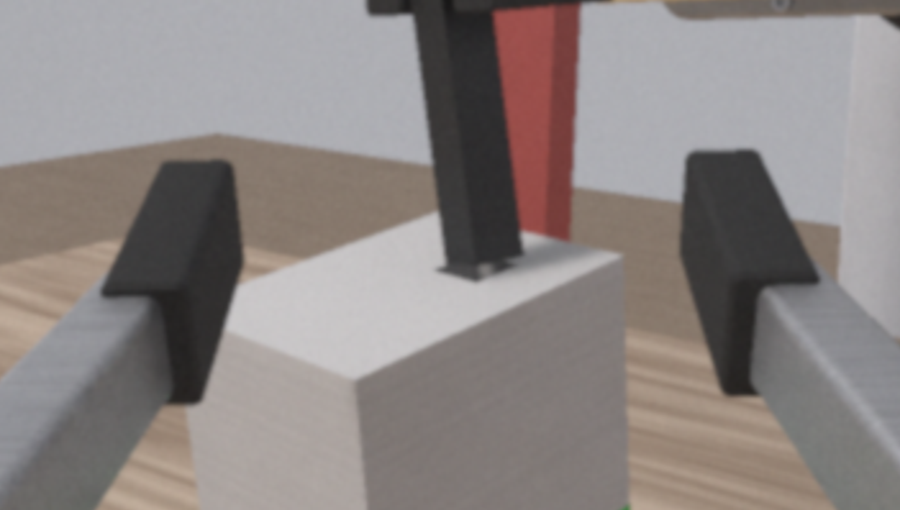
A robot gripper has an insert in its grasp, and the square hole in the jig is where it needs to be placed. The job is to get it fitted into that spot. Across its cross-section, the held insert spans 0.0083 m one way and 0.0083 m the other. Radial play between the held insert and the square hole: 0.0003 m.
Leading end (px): (484, 259)
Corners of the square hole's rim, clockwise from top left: (432, 270), (474, 253), (519, 264), (477, 283)
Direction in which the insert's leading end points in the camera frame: [0.13, 0.99, 0.09]
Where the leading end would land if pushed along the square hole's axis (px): (484, 267)
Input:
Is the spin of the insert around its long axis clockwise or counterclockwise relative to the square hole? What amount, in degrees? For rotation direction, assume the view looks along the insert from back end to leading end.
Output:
Clockwise, 13°
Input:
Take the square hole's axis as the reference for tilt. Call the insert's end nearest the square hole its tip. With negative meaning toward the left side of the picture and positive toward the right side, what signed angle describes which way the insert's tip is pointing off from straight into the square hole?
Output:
+4°
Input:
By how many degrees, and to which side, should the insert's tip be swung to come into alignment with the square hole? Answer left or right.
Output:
4 degrees, left
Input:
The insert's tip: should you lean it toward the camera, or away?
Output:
away
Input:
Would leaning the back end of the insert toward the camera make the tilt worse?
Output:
No
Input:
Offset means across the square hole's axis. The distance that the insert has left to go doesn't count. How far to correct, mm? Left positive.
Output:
1.3 mm
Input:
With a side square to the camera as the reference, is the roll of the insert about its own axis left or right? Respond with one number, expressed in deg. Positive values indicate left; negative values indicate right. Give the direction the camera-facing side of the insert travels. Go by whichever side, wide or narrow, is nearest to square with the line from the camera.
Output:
-32
